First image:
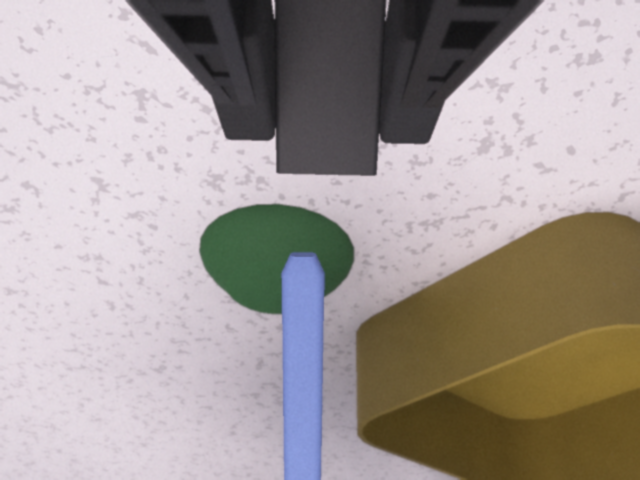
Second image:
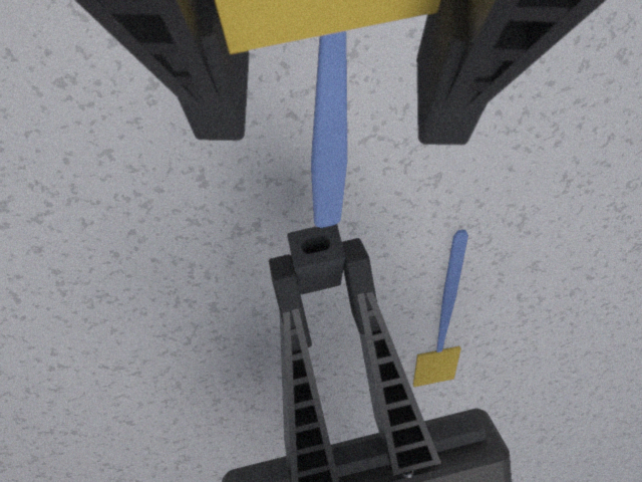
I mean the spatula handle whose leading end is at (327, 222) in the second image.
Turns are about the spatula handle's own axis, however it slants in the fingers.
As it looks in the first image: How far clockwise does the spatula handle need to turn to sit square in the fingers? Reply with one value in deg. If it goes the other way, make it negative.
-14
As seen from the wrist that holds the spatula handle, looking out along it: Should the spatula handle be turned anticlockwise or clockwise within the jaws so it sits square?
Clockwise
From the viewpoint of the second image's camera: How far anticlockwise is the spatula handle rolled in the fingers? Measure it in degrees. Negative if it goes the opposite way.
14
